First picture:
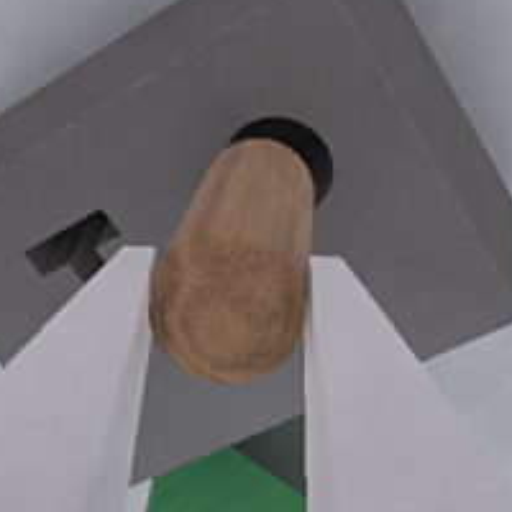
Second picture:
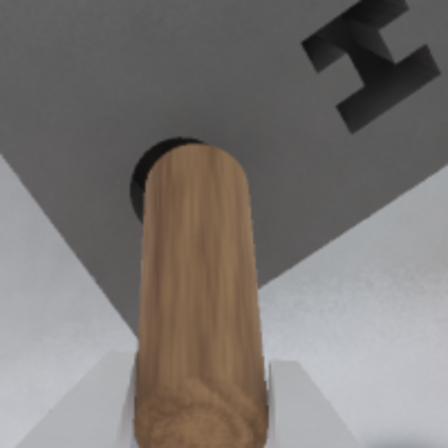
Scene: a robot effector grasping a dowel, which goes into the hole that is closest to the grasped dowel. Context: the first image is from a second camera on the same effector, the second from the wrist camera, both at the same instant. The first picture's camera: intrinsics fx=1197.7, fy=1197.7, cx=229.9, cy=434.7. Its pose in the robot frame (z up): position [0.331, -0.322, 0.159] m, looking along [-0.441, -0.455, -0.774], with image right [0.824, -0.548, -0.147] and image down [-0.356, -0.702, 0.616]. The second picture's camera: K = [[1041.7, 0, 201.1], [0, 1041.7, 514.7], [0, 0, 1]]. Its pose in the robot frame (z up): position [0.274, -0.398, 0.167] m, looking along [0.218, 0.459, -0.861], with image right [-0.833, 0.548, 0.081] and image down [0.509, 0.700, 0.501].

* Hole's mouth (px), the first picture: (277, 169)
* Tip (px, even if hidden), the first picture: (258, 192)
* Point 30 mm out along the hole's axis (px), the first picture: (241, 306)
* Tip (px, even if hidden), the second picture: (196, 186)
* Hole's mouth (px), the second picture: (181, 191)
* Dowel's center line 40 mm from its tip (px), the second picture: (200, 388)
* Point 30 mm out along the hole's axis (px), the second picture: (199, 258)
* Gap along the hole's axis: 3.5 mm
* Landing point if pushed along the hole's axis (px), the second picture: (194, 180)
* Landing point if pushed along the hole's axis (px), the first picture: (262, 179)
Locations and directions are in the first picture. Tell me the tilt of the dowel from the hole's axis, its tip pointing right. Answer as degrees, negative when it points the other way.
-0.2
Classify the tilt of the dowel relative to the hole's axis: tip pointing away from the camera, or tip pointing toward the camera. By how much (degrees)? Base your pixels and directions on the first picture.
Away, 15.9 degrees
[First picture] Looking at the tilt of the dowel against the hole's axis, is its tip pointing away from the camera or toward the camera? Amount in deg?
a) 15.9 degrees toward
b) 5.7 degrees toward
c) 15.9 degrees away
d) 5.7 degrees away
c
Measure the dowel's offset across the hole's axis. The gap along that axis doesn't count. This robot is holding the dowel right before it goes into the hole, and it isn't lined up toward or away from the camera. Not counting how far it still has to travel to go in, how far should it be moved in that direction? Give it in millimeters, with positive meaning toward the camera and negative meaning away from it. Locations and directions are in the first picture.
+1.6 mm
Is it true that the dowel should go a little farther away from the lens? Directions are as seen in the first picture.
No
